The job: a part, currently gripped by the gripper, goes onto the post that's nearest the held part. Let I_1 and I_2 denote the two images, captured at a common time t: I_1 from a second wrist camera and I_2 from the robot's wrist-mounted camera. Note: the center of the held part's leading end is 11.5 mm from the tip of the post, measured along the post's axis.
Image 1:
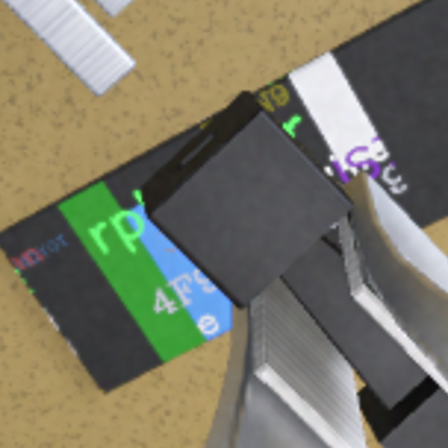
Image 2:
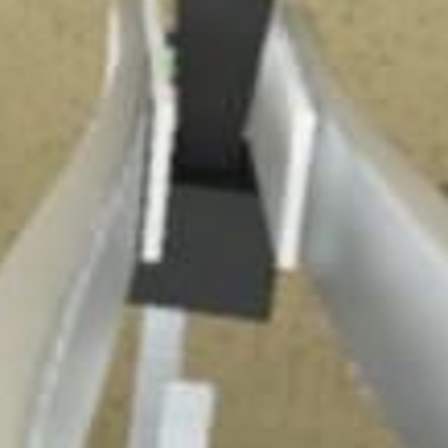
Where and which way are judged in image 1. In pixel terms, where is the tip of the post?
x=118, y=81
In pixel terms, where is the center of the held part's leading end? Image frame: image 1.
x=197, y=149
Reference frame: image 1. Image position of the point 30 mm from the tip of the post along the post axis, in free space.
x=304, y=273
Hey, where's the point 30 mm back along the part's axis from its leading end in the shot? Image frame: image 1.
x=379, y=335
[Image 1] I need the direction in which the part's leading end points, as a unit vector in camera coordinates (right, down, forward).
[-0.68, -0.69, -0.26]
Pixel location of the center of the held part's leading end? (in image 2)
x=195, y=282
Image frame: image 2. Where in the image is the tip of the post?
x=191, y=381
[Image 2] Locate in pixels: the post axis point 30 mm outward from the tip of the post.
x=222, y=126
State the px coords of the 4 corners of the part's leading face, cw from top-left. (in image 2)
x=126, y=242, x=275, y=263, x=270, y=325, x=109, y=302
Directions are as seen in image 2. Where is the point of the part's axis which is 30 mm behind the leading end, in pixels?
x=222, y=21
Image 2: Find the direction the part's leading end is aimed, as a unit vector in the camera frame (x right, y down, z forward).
[-0.07, 0.93, 0.35]
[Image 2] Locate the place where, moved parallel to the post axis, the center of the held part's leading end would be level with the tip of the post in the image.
x=183, y=375
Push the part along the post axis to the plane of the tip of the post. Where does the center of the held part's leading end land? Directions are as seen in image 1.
x=123, y=73
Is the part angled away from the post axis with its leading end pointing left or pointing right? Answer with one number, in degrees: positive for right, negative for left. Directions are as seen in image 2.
+1
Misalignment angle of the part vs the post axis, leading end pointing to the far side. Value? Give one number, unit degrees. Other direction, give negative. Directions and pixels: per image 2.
+3
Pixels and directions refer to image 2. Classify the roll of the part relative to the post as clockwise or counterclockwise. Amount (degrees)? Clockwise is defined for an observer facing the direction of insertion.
Clockwise, 9°
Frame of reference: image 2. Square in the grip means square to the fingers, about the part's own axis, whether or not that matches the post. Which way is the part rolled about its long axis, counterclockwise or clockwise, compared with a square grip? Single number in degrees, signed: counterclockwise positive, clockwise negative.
-9
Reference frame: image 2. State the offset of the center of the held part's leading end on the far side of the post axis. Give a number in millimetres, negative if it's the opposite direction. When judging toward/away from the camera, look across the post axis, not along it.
+0.9
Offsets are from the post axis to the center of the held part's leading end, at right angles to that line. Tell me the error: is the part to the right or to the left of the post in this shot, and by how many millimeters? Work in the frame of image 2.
To the left, 0.9 millimeters
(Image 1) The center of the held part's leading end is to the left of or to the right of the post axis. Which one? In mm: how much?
Right, 1.0 mm
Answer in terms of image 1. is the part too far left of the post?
no
